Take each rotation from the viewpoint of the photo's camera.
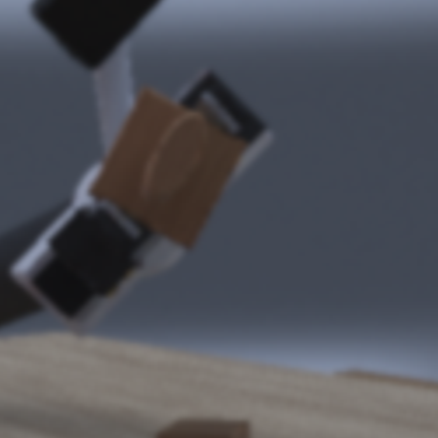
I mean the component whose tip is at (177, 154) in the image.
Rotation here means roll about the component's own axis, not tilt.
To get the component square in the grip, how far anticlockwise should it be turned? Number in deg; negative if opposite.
-16

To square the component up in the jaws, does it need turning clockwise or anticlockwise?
Clockwise
